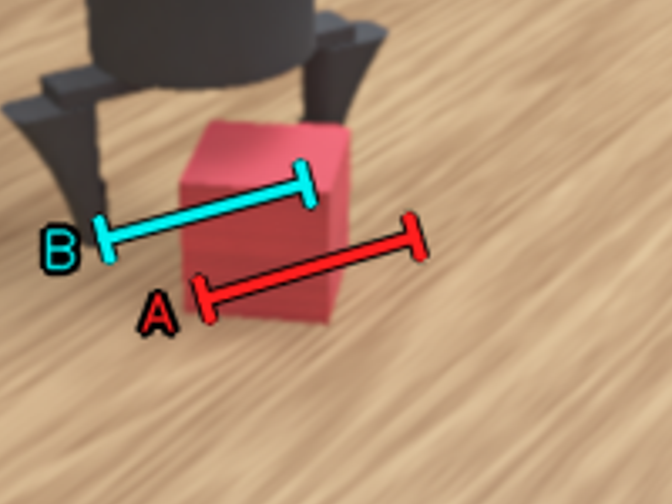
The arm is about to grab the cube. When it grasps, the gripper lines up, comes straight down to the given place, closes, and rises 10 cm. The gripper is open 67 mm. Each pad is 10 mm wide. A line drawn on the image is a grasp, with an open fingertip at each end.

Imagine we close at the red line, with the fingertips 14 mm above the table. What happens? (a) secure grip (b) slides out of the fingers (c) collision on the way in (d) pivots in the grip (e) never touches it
b
